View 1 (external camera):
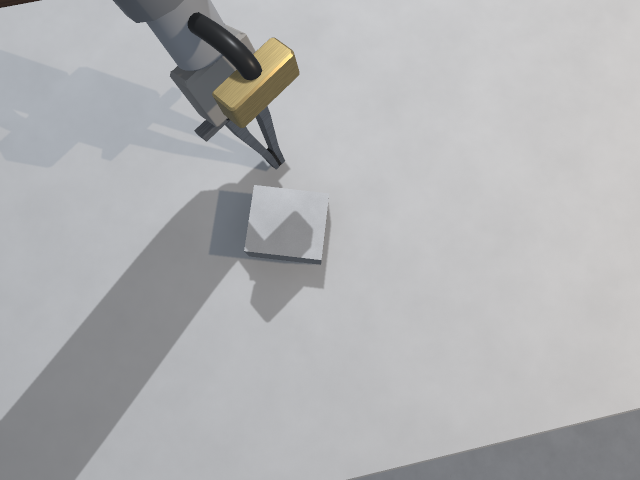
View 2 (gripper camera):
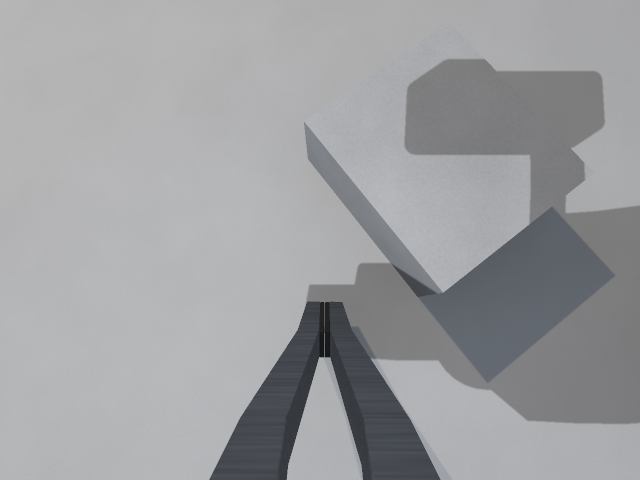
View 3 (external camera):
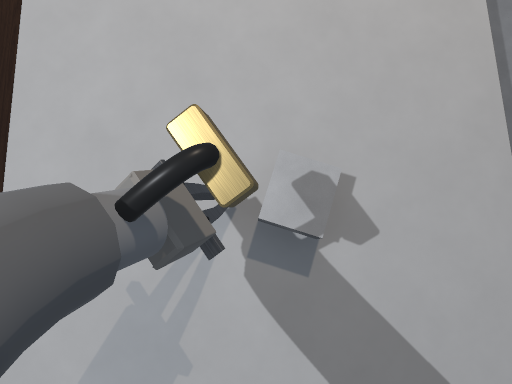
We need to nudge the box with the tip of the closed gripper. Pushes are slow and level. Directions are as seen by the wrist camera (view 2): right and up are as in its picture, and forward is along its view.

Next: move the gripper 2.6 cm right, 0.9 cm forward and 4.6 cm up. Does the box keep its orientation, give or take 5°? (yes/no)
no

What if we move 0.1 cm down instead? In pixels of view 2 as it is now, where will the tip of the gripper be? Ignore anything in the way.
(324, 317)

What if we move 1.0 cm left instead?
(297, 314)

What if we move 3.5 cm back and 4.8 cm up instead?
(326, 157)
